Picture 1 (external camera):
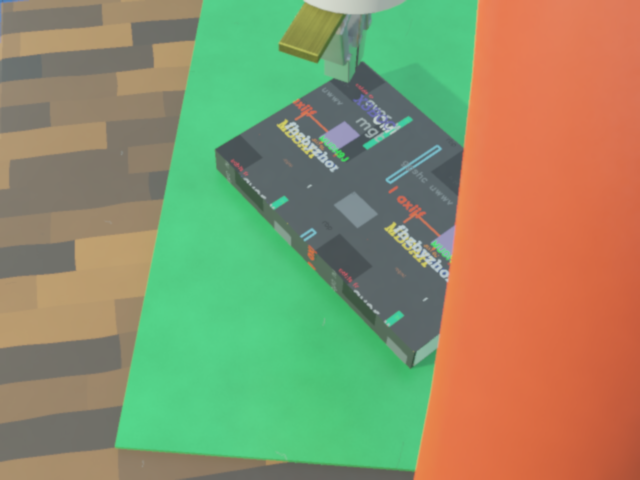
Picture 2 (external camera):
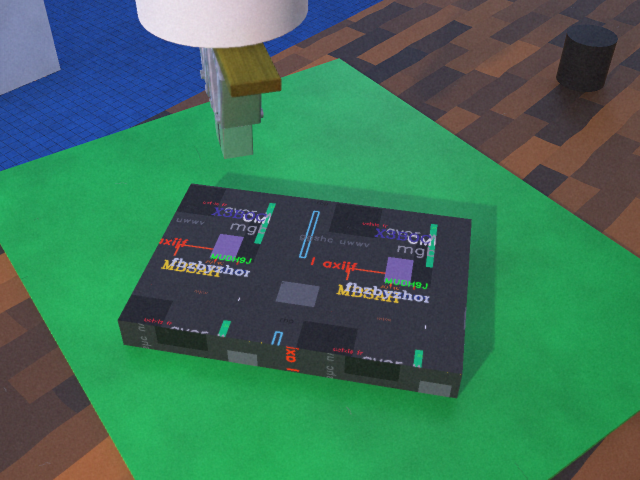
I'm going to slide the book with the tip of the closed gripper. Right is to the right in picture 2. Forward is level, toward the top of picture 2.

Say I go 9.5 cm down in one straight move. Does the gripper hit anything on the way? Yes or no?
Yes
